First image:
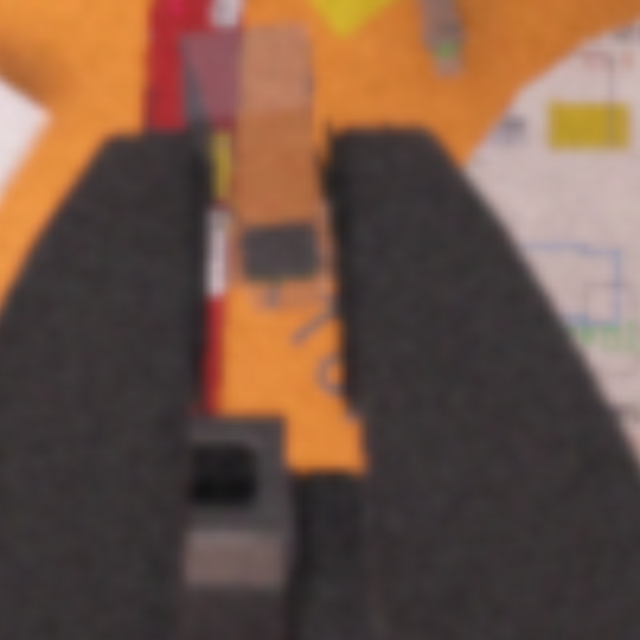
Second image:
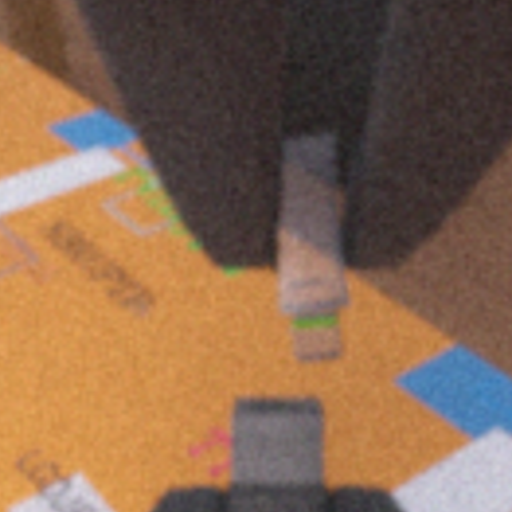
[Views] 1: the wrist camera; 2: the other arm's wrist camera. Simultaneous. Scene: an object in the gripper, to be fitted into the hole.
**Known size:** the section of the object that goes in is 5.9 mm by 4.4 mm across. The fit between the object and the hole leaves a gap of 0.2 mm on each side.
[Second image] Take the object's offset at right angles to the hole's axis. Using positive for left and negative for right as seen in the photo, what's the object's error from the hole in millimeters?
-5 mm
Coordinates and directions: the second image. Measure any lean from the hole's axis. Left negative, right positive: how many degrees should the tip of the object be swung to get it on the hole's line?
-5°
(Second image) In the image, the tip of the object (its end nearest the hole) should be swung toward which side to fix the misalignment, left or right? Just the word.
left
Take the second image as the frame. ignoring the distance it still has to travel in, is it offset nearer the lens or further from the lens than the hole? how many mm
further from the lens, 13 mm
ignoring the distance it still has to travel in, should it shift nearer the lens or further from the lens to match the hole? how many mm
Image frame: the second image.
nearer the lens, 13 mm
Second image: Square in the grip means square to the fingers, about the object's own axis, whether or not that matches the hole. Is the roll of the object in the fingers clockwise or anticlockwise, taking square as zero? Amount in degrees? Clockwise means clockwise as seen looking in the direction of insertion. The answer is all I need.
anticlockwise, 2 degrees
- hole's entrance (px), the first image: (215, 472)
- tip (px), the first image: (287, 285)
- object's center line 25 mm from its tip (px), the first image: (251, 96)
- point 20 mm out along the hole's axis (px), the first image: (205, 336)
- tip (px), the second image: (318, 357)
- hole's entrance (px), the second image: (277, 405)
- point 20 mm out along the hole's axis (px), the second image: (277, 233)
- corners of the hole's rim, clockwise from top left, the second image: (251, 400), (303, 400), (304, 410), (250, 410)
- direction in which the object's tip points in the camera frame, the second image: [0.09, 1.00, 0.03]
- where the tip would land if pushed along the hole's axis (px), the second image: (318, 380)
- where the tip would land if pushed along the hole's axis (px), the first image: (287, 305)
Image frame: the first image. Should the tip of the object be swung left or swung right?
It should be swung left.
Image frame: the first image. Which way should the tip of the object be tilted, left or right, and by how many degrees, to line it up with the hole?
Left, 5 degrees
